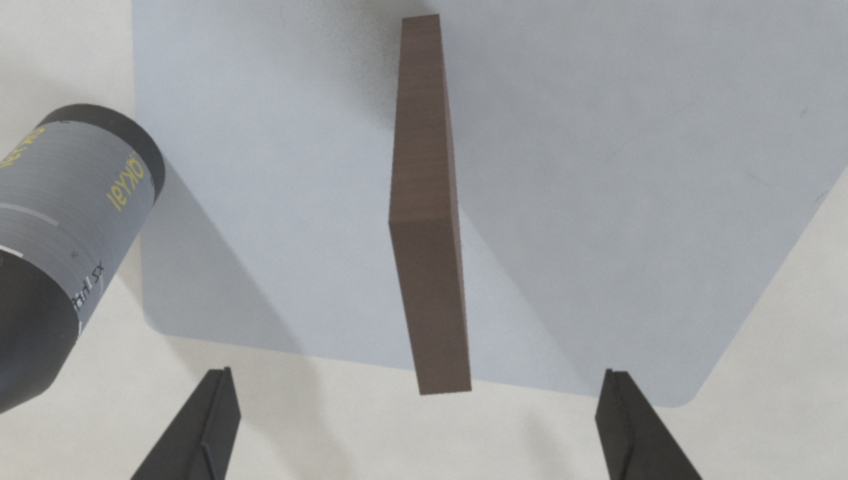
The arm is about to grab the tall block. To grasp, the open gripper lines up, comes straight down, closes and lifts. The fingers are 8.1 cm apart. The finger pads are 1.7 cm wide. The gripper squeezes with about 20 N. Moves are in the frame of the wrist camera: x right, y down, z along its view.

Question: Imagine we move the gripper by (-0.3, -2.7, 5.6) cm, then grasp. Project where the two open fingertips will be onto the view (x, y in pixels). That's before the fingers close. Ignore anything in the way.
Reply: (275, 263) and (542, 264)

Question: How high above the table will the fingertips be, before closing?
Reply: 8.2 cm

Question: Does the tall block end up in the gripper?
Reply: Yes

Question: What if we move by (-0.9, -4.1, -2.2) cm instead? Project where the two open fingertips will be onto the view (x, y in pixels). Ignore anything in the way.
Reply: (156, 200) and (579, 203)

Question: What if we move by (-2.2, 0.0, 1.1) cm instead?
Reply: (158, 381) and (497, 382)

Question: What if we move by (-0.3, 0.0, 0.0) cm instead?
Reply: (223, 391) and (586, 393)

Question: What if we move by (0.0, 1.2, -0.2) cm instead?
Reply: (233, 446) and (602, 447)

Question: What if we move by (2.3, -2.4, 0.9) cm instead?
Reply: (345, 279) and (687, 281)

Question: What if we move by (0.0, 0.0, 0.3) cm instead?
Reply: (241, 390) and (597, 391)

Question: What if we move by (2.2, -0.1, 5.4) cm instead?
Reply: (359, 347) and (627, 348)
